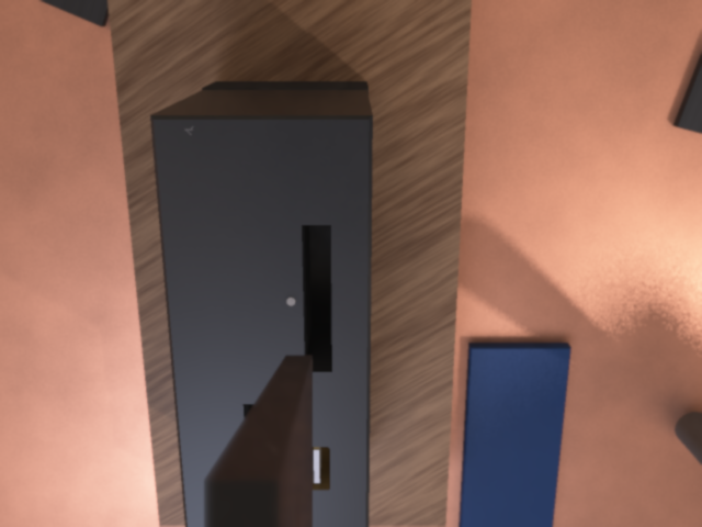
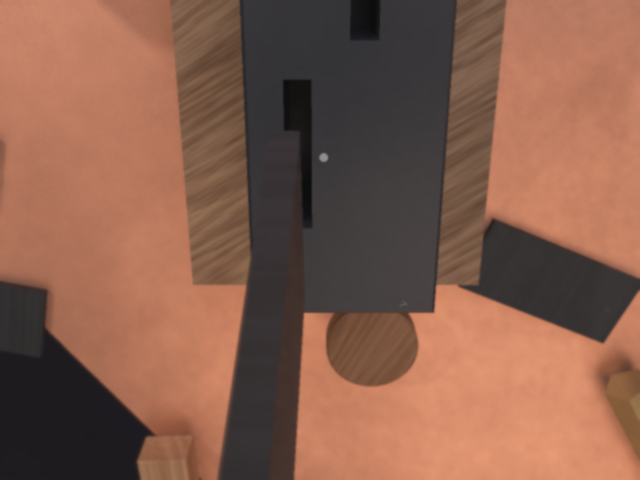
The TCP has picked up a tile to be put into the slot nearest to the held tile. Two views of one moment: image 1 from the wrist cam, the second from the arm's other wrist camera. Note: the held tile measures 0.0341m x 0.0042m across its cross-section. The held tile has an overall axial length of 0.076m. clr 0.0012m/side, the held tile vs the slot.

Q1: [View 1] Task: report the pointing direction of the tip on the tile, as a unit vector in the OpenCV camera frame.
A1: [-0.03, 0.03, 1.00]
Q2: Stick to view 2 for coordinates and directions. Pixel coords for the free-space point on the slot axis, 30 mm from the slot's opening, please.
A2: [293, 197]
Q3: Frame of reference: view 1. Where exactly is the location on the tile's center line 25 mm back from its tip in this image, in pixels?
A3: [290, 511]
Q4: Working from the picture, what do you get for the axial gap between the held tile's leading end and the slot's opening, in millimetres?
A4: 57.7 mm
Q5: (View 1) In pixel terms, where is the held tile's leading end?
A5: [299, 462]
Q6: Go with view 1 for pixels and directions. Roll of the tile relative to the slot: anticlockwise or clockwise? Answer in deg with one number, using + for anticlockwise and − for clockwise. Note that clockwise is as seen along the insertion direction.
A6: 0
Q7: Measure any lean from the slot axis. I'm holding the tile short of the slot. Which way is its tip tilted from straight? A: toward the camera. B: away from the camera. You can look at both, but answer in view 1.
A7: B
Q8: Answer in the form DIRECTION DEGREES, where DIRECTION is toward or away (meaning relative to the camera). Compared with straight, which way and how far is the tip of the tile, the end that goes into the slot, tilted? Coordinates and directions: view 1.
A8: away 20
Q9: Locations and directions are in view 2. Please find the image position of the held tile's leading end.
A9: [289, 223]
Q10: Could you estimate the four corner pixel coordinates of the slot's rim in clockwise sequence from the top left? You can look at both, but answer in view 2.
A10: [282, 79], [311, 79], [312, 228], [285, 228]
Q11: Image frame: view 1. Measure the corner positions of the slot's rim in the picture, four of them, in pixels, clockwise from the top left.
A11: [301, 224], [331, 224], [332, 372], [304, 372]
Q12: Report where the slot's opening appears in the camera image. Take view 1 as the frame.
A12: [317, 301]
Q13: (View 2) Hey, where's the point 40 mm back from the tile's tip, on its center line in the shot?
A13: [267, 459]
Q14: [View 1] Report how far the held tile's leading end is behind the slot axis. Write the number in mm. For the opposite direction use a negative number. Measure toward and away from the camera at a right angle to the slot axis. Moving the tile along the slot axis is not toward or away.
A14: 5.0
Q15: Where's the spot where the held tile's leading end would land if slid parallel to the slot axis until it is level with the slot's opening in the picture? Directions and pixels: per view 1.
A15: [315, 320]
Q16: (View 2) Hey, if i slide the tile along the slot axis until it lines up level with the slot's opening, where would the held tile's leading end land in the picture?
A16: [299, 136]
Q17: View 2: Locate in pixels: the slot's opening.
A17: [298, 157]
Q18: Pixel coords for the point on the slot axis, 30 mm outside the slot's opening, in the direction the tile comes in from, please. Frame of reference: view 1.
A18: [310, 357]
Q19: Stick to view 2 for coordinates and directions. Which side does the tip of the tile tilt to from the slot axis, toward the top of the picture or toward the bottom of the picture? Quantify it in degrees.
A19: up, 20°
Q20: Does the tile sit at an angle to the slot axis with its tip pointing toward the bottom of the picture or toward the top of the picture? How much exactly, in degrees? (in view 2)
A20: up, 20°
